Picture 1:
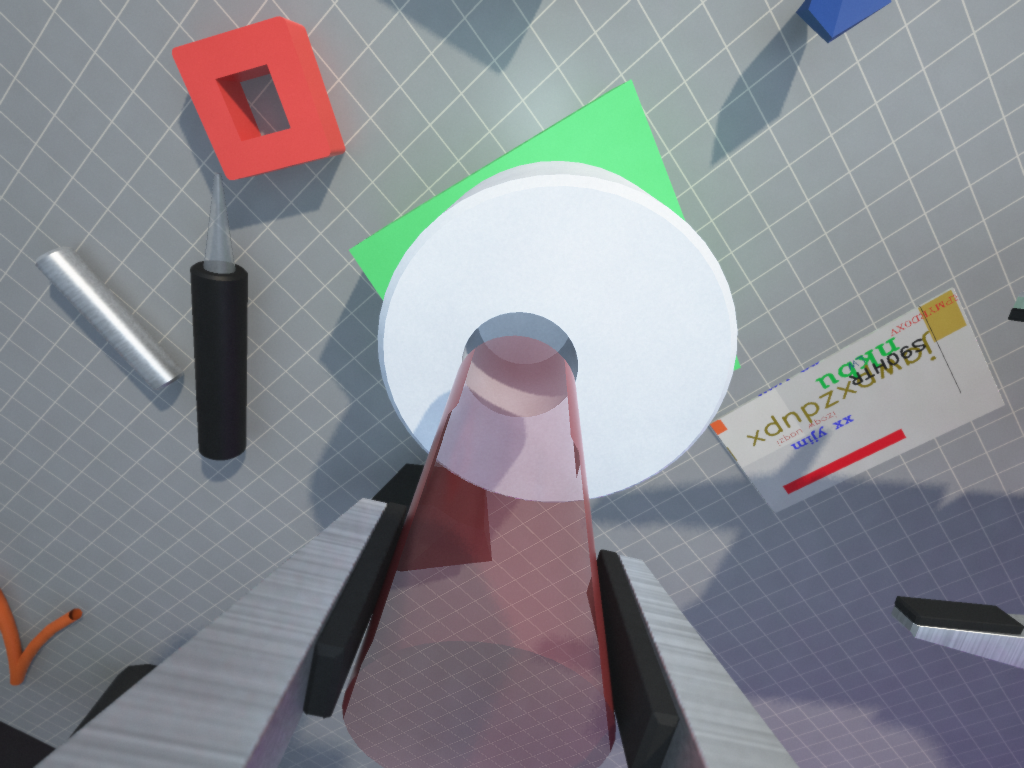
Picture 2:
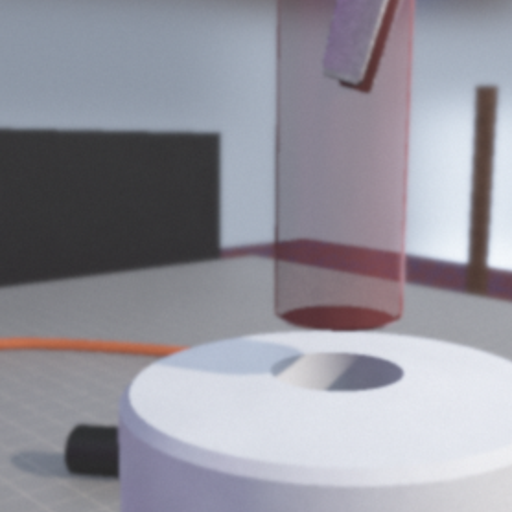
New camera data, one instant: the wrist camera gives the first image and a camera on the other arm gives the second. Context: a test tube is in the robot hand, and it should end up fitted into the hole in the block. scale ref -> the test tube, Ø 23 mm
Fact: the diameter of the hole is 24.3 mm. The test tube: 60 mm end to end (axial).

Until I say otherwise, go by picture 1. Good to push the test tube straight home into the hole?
Yes. It's lined up and straight, so slide it straight in.
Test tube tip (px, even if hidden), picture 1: (515, 389)
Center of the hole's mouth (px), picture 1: (519, 367)
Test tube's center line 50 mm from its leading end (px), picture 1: (489, 621)
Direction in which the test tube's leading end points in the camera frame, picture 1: [0.06, -0.46, 0.88]
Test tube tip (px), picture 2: (338, 317)
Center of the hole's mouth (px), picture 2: (337, 370)
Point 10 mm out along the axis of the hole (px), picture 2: (338, 316)
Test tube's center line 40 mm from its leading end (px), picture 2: (343, 91)
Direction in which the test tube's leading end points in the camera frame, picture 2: [-0.02, 0.99, 0.17]
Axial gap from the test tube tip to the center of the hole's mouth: 9.7 mm
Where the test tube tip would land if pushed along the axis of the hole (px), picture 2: (337, 369)
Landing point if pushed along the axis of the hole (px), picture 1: (517, 367)
